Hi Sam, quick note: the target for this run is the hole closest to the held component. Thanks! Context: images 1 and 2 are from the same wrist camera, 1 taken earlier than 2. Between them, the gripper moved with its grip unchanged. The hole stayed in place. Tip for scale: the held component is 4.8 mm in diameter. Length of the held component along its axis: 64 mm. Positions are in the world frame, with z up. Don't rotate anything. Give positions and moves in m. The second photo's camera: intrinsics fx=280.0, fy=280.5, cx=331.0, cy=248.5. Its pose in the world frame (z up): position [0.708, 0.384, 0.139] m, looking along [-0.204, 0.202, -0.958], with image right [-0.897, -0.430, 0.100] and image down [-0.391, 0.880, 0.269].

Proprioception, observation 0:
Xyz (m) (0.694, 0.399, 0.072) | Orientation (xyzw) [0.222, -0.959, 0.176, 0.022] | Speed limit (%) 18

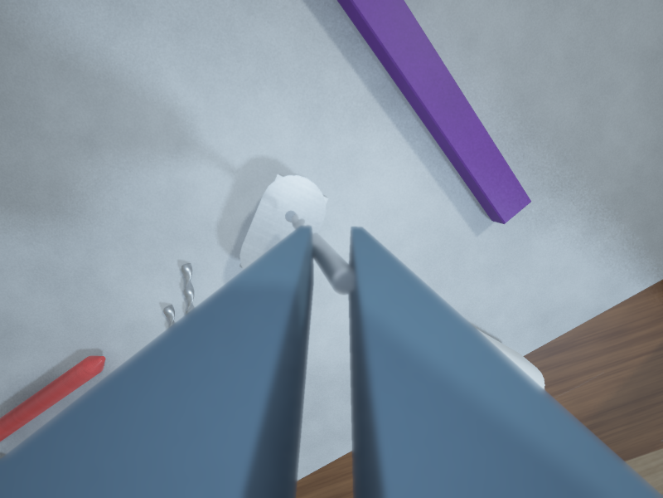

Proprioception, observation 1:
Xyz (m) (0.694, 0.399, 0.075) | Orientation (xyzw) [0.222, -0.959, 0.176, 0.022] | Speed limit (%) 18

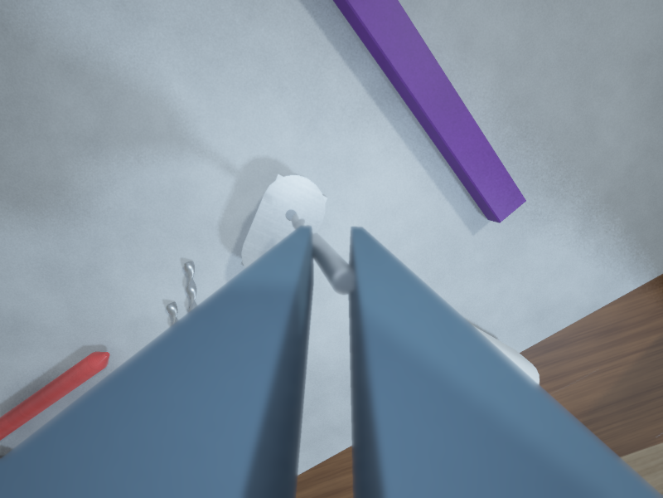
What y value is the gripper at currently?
0.399
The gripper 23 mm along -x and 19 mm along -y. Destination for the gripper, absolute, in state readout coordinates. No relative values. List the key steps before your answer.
Now at (0.694, 0.399, 0.075)
Move by (-0.023, -0.019, 0.000)
x: 0.694 - 0.023 = 0.671
y: 0.399 - 0.019 = 0.380
z: 0.075 + 0.000 = 0.075
Answer: (0.671, 0.380, 0.075)
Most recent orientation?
[0.222, -0.959, 0.176, 0.022]
